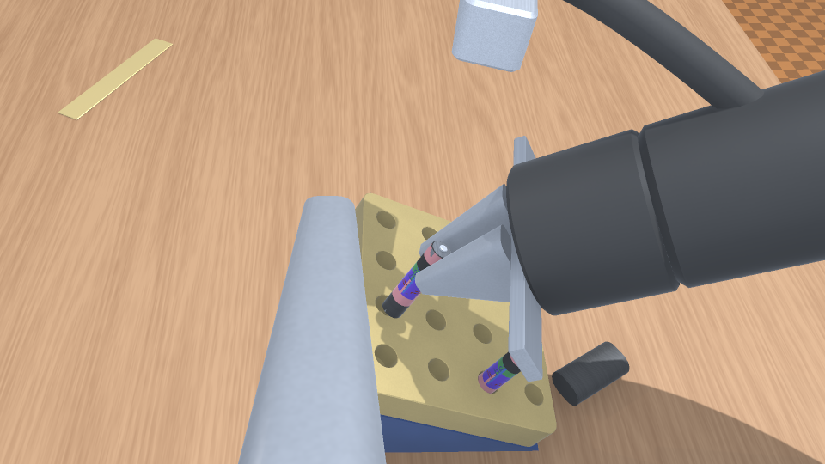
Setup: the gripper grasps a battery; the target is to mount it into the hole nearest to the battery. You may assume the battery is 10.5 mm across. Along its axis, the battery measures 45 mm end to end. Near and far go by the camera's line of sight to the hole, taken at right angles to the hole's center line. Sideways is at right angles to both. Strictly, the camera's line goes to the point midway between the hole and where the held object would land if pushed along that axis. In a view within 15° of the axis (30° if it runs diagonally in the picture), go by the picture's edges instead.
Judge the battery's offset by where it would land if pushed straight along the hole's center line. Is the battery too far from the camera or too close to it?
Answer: Too close to the camera, by 7.3 mm.
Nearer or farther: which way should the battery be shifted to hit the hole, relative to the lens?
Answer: Farther
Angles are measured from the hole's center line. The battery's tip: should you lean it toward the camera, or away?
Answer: away
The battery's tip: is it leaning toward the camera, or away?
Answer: toward
